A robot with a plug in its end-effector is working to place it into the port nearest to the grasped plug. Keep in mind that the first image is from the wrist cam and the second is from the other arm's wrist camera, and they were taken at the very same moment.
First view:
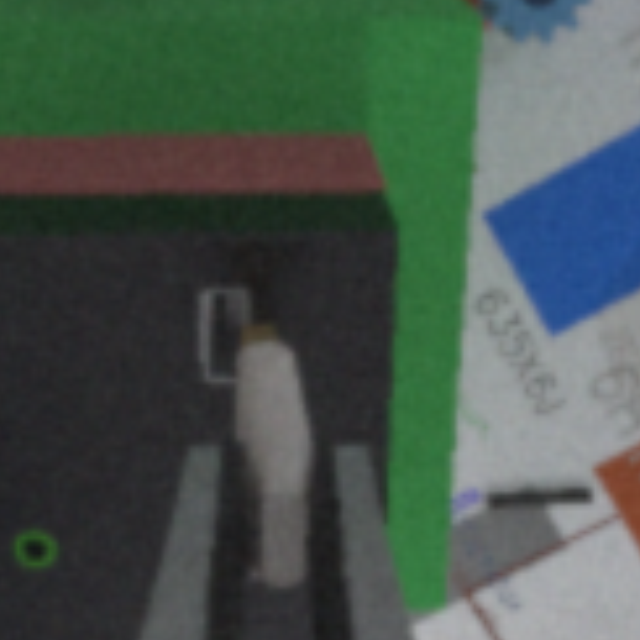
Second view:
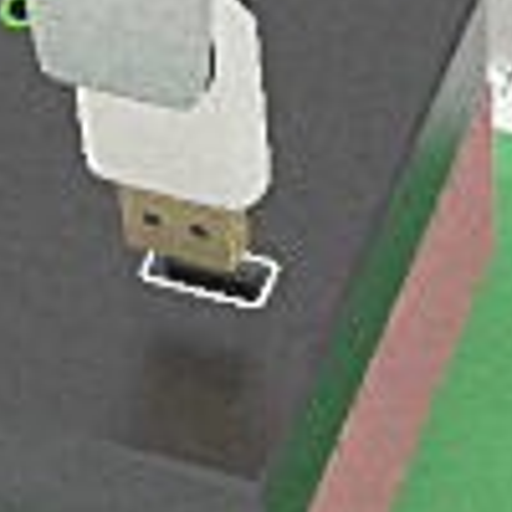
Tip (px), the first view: [258, 366]
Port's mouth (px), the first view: [225, 336]
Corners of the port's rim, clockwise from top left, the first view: [205, 294], [244, 294], [245, 376], [207, 377]
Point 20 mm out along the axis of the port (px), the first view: [225, 403]
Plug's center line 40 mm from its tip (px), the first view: [284, 537]
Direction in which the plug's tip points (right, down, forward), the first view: [-0.08, -0.39, 0.92]
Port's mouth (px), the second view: [209, 270]
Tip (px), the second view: [187, 243]
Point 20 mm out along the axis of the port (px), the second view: [198, 143]
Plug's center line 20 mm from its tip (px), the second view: [172, 117]
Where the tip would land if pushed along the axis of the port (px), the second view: [193, 302]
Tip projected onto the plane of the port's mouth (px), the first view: [256, 336]
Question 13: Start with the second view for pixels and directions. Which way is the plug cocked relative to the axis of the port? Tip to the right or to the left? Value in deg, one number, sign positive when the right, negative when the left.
1
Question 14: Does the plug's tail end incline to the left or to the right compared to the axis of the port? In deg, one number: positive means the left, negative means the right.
1
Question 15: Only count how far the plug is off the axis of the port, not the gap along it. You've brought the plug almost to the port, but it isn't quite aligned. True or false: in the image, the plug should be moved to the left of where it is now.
False
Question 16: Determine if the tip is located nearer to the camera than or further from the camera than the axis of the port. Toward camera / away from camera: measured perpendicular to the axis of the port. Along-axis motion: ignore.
Nearer
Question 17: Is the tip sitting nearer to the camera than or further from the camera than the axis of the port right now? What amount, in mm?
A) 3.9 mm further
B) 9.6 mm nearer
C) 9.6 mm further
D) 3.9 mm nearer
D
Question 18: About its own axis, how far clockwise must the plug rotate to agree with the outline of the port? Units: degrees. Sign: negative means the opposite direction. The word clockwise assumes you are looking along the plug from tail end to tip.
0
